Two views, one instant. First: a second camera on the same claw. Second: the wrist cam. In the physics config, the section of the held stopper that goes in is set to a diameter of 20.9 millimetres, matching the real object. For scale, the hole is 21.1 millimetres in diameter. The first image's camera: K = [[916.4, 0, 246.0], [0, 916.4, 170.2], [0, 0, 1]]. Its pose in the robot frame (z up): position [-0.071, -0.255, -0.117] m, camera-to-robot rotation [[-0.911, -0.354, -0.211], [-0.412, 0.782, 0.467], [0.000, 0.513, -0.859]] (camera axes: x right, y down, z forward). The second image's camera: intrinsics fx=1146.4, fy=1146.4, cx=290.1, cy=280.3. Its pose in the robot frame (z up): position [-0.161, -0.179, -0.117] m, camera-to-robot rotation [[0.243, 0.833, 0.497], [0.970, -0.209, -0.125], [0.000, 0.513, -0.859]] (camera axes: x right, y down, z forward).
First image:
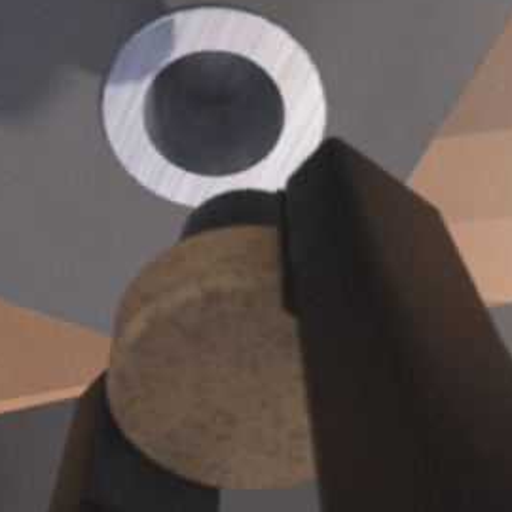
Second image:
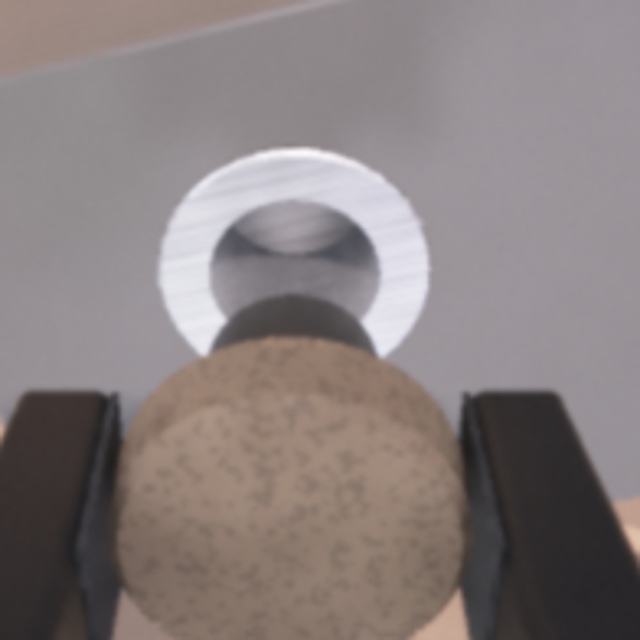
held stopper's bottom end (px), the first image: [247, 246]
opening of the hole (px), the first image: [213, 115]
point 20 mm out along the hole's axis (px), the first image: [209, 187]
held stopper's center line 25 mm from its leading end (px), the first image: [252, 391]
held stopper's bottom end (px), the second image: [293, 368]
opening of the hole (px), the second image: [294, 277]
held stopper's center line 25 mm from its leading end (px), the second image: [289, 546]
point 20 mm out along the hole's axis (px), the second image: [295, 372]
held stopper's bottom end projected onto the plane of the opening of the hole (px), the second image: [292, 233]
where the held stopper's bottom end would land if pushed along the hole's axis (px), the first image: [247, 137]
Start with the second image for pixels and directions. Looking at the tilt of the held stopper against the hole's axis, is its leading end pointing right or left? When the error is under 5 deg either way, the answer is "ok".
ok
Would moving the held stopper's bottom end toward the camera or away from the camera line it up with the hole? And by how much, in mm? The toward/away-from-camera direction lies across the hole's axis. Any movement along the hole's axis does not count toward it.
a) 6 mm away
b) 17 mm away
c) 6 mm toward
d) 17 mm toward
a
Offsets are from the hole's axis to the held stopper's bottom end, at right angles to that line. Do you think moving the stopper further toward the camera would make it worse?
Yes
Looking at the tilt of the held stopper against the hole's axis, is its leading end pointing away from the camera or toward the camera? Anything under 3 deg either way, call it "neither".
neither
